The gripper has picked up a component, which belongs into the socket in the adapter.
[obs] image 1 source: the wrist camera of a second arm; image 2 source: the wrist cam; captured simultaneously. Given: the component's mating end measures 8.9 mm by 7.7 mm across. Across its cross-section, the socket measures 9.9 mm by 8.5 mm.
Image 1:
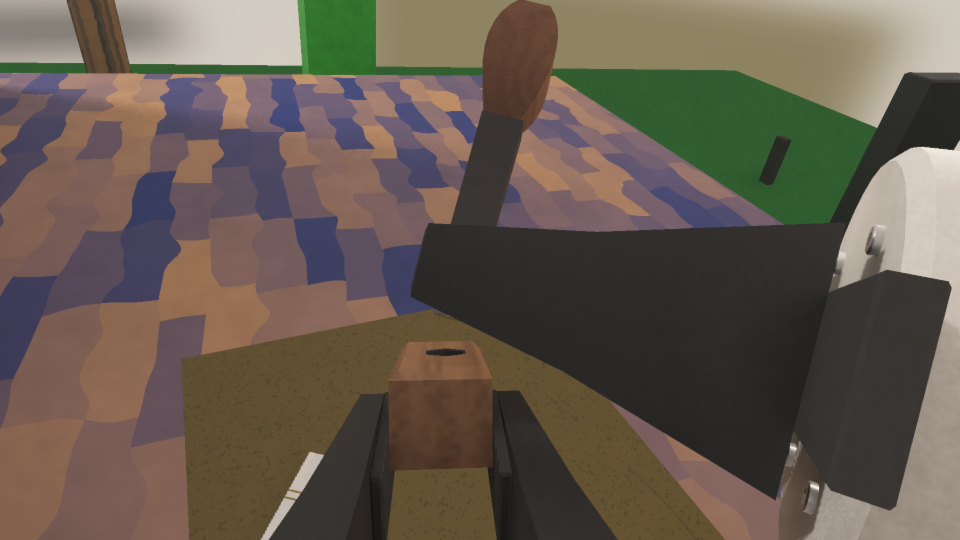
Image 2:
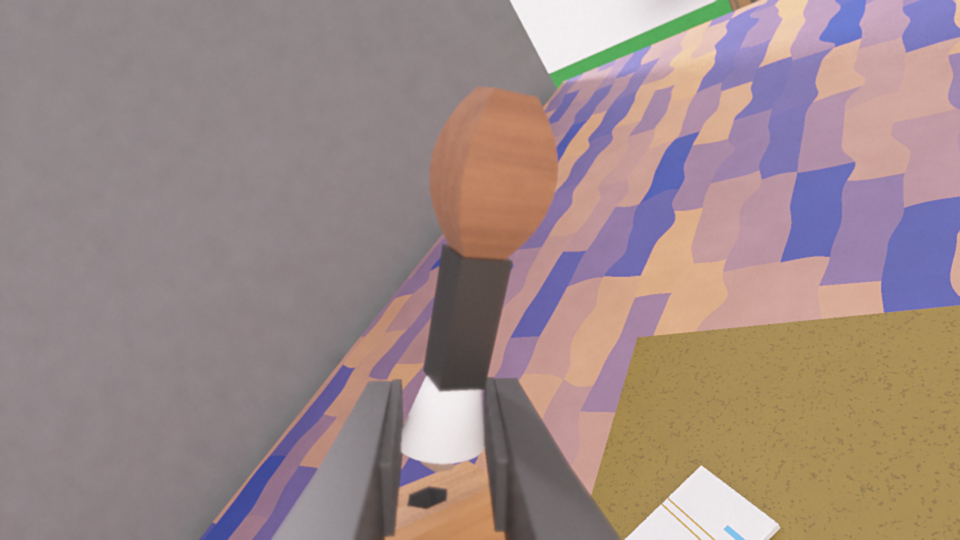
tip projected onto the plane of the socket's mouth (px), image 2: (442, 492)
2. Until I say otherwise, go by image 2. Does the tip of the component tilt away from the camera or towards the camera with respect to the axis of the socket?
away
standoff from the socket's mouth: 8 mm
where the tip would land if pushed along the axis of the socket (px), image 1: (448, 349)
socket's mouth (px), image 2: (427, 497)
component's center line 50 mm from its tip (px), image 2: (475, 260)
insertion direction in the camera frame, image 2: [0.13, 0.99, 0.11]
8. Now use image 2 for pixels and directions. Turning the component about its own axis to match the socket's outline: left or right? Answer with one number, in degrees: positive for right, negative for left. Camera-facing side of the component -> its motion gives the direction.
7
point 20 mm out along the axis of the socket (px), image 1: (445, 268)
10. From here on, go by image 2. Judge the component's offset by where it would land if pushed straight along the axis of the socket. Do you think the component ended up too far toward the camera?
No
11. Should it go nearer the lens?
Yes
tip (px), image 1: (448, 317)
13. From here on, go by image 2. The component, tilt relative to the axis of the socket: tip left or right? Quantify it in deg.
left, 16°
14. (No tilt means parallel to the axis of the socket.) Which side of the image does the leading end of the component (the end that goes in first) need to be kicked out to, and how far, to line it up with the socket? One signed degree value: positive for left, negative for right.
-16°
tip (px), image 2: (438, 461)
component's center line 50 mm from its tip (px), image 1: (500, 132)
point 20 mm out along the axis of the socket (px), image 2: (415, 416)
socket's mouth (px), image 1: (445, 352)
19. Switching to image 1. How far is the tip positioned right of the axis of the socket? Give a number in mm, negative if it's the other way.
1
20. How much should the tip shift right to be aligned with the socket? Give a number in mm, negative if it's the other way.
-1
